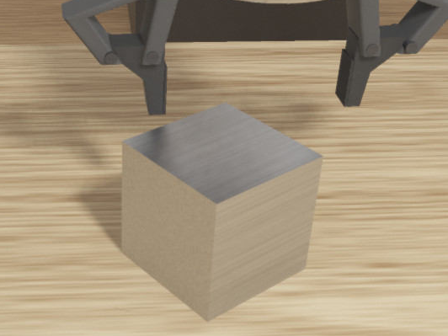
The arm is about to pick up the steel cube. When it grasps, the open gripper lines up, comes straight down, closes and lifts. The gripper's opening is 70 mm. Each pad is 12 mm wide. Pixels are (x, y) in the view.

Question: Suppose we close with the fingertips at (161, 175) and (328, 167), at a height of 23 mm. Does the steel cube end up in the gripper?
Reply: No
